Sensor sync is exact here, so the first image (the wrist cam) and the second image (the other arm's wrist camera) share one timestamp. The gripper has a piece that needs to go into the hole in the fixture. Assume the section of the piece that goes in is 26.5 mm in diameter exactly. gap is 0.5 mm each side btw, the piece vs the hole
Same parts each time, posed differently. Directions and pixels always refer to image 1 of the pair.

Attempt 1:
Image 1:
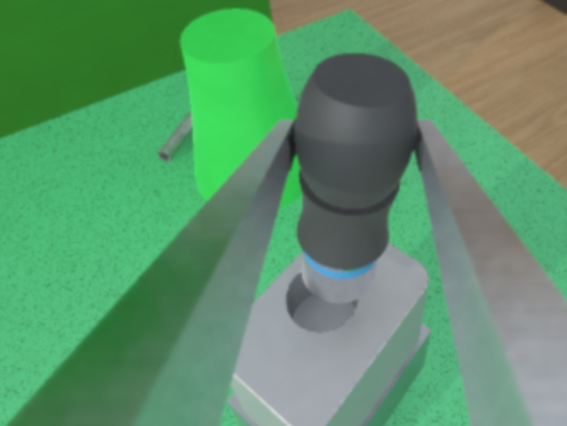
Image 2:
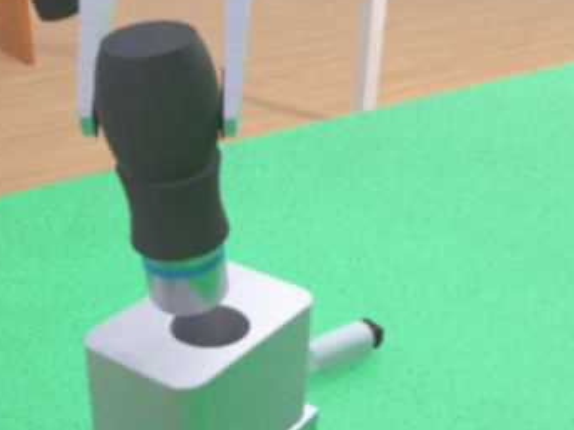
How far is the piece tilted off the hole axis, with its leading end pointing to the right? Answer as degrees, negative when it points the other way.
-7

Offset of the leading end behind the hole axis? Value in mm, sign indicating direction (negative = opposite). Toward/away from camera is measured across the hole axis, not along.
0.9

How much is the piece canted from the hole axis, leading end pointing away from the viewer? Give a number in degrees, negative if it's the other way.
-6

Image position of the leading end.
(337, 273)

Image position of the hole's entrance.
(322, 295)

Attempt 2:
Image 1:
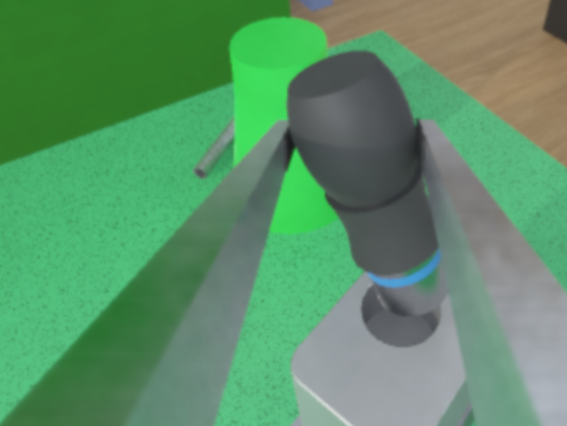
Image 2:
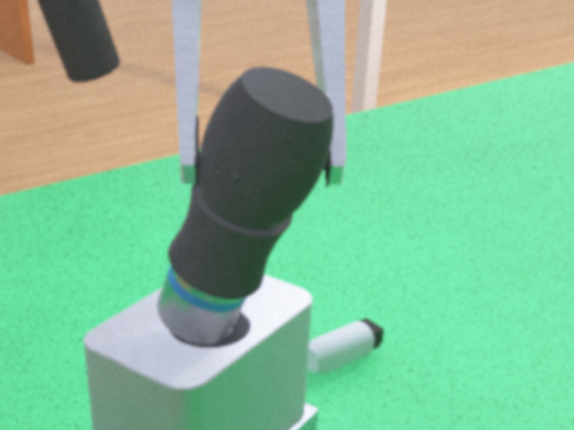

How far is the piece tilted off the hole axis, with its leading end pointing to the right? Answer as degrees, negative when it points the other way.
19

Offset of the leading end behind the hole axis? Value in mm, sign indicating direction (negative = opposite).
5.1

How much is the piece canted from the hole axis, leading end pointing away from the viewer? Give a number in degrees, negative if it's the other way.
-8

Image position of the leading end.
(415, 286)

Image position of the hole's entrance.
(400, 307)

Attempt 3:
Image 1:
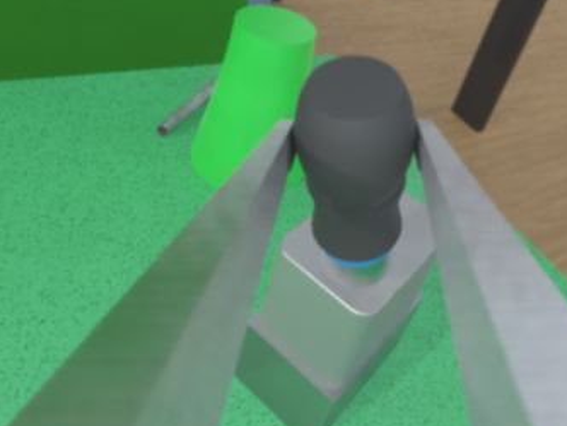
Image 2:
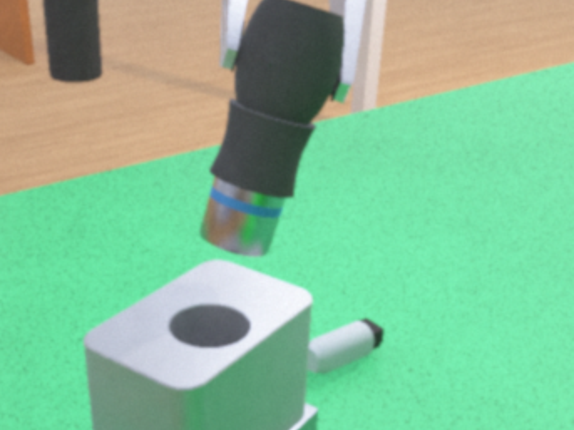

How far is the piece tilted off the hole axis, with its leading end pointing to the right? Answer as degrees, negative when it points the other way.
12

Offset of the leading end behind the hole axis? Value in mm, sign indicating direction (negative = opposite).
-33.9

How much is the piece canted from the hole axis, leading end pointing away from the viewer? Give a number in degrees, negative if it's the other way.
15

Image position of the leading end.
(357, 257)

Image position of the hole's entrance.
(365, 224)

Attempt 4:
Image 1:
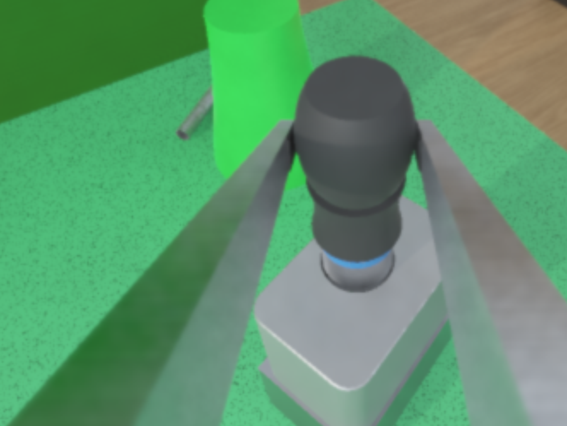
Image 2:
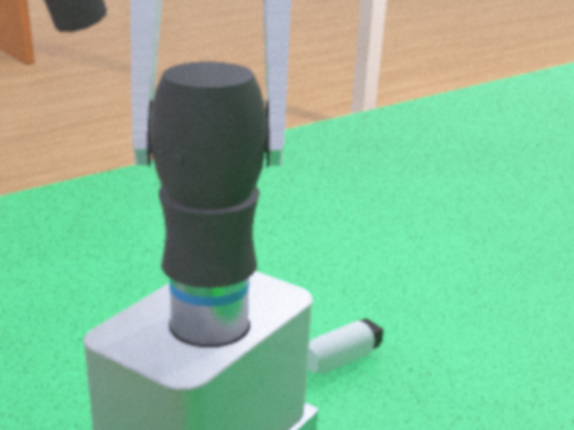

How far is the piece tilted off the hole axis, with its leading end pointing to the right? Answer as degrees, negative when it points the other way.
0

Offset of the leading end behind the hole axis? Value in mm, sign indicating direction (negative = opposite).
0.0

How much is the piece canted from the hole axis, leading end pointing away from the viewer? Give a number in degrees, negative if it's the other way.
0

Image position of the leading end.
(357, 257)

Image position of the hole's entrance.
(357, 257)

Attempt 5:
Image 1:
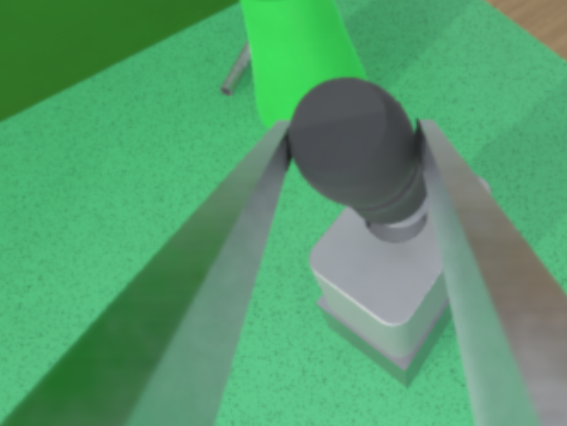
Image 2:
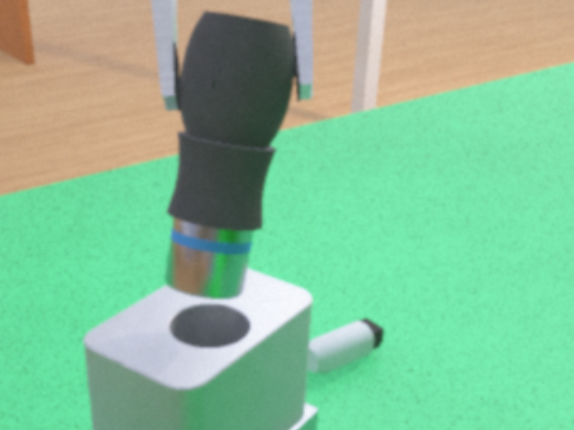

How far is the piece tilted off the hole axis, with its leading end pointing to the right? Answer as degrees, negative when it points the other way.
10

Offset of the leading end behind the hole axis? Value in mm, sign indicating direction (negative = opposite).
-0.3

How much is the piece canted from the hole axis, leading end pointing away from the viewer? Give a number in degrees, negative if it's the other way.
15

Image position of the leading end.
(398, 195)

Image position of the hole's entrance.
(395, 211)
